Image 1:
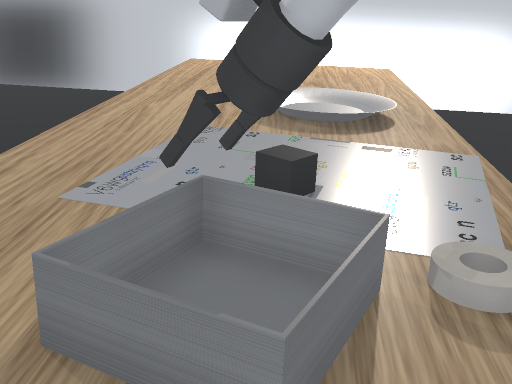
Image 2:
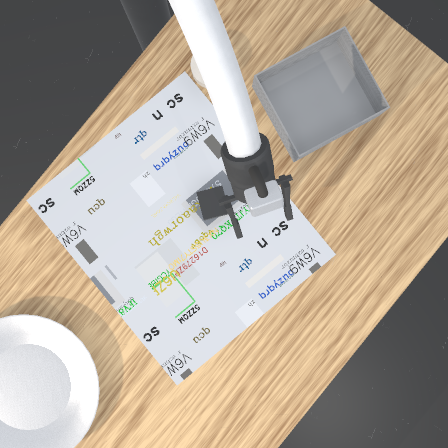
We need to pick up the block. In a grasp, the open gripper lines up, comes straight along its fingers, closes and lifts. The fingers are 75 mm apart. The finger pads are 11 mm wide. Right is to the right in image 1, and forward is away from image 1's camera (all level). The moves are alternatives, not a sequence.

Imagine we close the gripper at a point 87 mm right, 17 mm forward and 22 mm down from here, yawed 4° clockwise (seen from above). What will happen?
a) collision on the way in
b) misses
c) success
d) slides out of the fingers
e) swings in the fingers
c

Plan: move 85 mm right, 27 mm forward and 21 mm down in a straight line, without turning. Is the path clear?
No.

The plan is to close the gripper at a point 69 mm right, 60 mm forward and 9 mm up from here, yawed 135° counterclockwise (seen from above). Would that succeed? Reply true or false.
false

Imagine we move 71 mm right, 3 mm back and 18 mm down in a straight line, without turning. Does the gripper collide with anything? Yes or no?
Yes

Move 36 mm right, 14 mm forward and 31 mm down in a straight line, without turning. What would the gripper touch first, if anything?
The block

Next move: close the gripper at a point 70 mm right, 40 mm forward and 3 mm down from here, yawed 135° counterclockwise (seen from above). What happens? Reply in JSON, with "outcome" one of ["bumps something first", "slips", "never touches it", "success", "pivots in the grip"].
{"outcome": "slips"}

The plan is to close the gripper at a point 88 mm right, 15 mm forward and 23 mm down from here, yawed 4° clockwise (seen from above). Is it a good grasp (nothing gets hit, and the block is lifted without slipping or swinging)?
Yes

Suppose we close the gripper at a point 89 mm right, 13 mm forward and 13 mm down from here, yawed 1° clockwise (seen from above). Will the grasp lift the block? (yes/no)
yes

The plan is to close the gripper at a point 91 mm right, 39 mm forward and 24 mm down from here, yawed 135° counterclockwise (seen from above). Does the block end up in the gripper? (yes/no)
no
